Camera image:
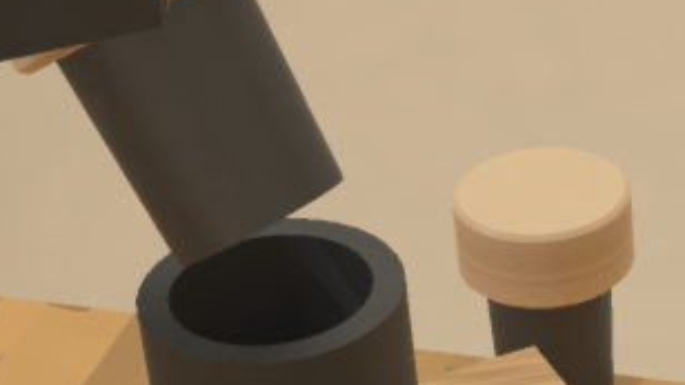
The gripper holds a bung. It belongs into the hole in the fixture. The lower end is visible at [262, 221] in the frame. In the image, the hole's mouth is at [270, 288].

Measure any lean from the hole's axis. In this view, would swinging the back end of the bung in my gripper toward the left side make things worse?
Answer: Yes

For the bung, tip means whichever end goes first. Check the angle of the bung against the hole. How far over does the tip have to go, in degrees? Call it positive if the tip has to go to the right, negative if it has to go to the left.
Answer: -20.6°

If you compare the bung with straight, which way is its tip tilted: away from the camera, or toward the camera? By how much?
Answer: Toward the camera, 25.9 degrees
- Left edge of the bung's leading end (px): [179, 265]
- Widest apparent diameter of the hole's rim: 205 px
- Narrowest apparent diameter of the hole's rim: 109 px
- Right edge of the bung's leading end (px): [344, 177]
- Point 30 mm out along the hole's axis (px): [237, 62]
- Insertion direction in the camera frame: [0.05, 0.79, 0.61]
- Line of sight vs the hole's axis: 58.1°
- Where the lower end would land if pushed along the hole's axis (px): [271, 284]
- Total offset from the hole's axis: 0.9 mm
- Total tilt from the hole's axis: 32.6°
